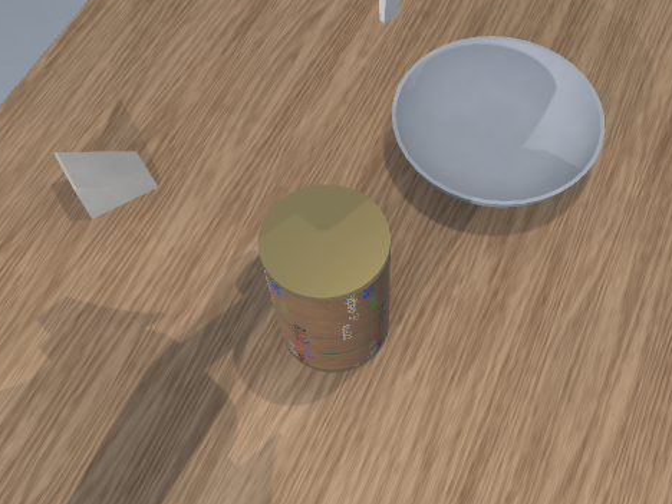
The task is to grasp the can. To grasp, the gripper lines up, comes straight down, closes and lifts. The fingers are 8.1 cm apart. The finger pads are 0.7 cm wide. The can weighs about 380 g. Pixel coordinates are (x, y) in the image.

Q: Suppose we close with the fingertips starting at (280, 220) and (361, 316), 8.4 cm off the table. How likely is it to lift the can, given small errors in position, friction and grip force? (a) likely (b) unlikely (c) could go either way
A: a
